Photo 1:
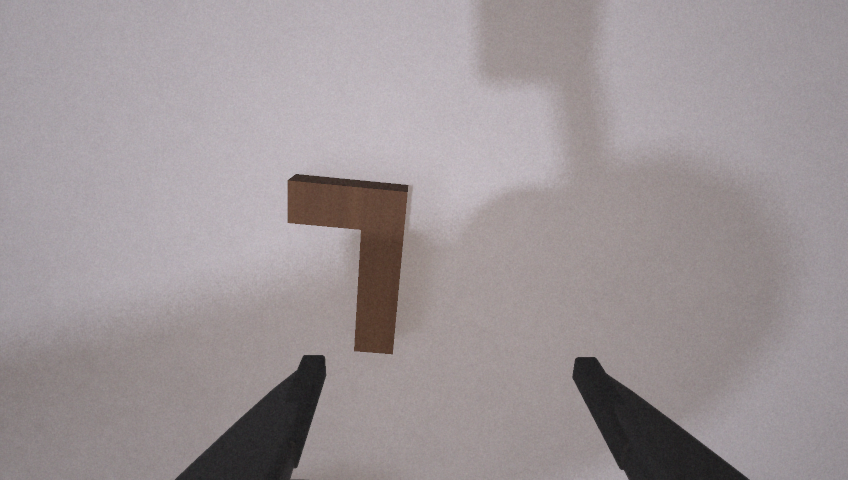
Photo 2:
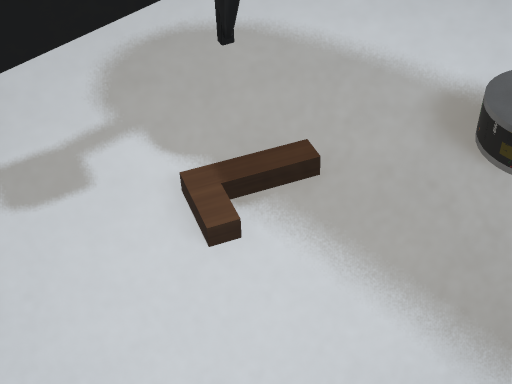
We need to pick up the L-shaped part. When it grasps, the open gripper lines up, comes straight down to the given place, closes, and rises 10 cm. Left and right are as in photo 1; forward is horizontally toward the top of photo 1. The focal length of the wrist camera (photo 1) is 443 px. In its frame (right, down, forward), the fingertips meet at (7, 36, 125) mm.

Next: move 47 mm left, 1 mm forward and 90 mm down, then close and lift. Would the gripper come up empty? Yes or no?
Yes

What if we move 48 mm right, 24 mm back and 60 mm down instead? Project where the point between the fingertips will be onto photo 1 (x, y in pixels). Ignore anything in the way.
(551, 328)

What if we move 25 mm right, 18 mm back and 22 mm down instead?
(516, 370)
